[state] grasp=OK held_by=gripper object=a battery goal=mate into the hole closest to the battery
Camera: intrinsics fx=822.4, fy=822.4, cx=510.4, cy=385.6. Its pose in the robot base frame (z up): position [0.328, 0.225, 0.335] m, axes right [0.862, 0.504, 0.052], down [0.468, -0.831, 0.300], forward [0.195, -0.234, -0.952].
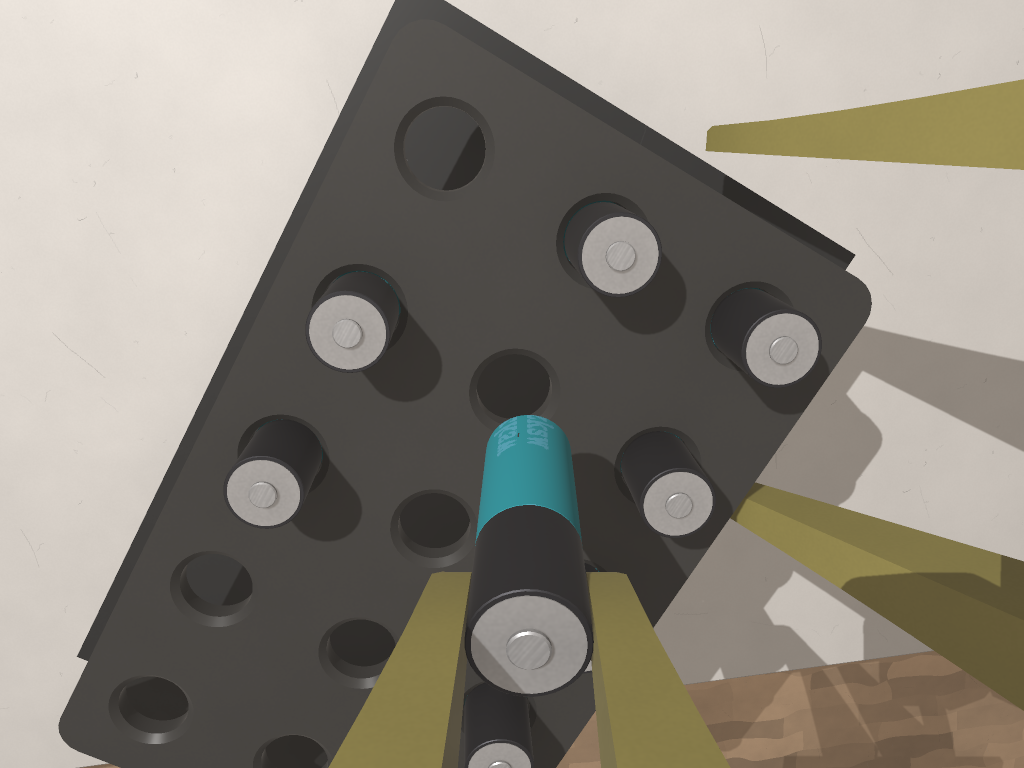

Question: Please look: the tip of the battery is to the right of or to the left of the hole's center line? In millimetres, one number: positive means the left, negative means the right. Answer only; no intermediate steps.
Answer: -0.5
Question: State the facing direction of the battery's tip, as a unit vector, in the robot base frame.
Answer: [0.04, 0.07, -1.00]
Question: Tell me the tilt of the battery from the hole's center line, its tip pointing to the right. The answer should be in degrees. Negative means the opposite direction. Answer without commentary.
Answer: 4
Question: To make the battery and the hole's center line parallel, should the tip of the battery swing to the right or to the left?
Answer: left
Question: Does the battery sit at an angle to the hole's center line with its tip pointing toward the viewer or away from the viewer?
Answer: toward
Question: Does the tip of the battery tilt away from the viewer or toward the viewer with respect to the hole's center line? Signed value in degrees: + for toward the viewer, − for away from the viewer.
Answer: 2
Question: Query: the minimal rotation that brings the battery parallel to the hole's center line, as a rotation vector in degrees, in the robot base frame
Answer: [-4, 2, 0]
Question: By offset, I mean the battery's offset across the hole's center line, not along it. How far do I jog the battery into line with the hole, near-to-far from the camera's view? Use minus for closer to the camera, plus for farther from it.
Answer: -3.5 mm
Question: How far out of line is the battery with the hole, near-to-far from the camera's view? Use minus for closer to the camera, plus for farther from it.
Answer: +3.5 mm
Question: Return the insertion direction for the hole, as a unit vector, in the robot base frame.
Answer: [0.00, 0.00, -1.00]
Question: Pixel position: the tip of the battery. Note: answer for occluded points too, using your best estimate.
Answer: (528, 453)
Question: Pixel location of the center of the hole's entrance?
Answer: (514, 392)
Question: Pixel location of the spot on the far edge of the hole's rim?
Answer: (521, 427)
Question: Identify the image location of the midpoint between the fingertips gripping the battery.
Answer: (528, 582)
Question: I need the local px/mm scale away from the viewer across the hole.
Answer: 3.8
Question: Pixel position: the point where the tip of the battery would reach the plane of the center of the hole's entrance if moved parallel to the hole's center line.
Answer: (519, 405)
